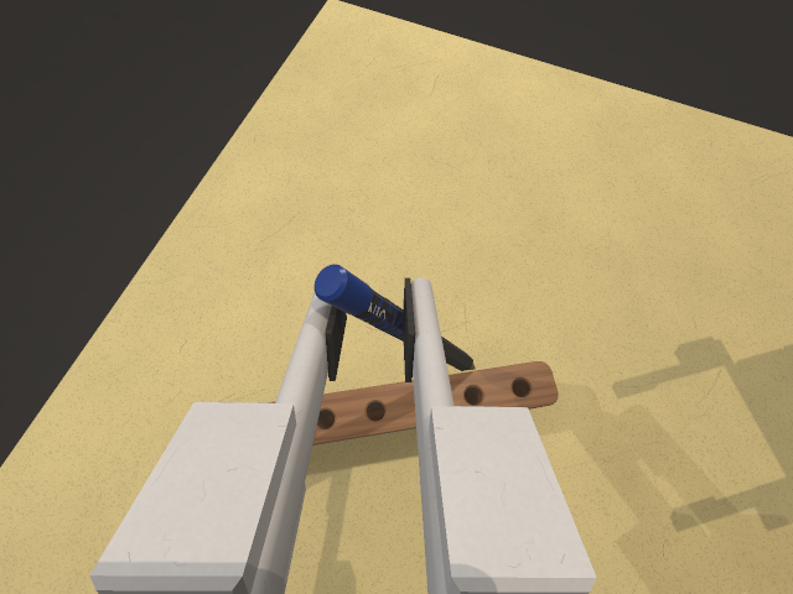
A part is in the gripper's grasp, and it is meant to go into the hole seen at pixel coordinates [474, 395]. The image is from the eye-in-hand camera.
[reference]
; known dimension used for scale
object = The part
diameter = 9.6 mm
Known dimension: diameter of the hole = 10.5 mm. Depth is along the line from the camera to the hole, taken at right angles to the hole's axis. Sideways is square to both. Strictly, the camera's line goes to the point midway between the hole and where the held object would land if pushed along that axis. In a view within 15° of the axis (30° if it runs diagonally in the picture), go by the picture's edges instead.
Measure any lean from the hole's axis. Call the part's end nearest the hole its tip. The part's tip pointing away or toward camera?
away
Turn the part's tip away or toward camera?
toward
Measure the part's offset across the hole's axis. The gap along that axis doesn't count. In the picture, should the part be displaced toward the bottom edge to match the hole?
Yes
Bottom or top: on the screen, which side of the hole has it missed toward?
top
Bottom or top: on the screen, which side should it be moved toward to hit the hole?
bottom
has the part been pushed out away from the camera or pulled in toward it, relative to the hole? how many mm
pushed out away from the camera, 7.8 mm
